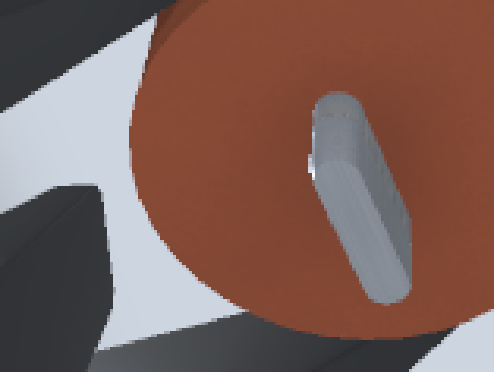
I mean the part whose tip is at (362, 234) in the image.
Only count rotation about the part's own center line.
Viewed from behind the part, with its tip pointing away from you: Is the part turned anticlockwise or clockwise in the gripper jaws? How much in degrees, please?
14° anticlockwise
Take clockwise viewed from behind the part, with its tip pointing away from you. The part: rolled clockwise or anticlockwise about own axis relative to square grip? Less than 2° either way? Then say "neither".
anticlockwise
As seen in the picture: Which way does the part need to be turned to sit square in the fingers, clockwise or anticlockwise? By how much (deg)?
14° anticlockwise
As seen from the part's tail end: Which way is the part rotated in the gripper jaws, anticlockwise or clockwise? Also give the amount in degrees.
14° anticlockwise
